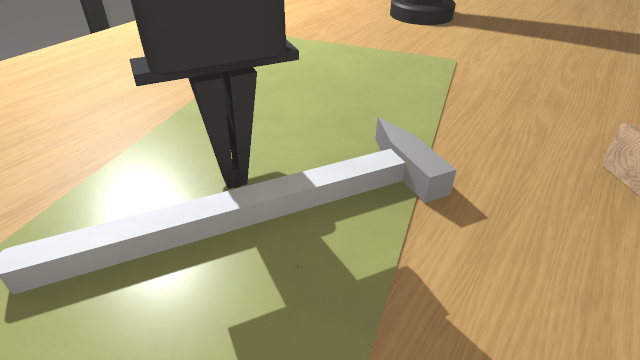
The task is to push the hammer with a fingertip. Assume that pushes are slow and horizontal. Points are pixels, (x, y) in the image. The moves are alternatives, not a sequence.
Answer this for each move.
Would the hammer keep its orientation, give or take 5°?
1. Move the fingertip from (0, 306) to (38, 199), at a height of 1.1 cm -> No.
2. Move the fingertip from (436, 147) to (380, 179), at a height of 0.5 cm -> Yes.
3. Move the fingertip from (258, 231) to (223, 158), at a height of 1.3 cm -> No.
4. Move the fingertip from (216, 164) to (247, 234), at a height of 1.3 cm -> No.
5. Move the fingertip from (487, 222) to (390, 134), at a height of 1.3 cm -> No.
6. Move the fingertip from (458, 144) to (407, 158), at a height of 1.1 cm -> Yes.
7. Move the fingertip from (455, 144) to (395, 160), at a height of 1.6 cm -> Yes.
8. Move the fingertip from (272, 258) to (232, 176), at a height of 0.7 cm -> No.
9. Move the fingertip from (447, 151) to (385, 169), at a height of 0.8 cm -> Yes.
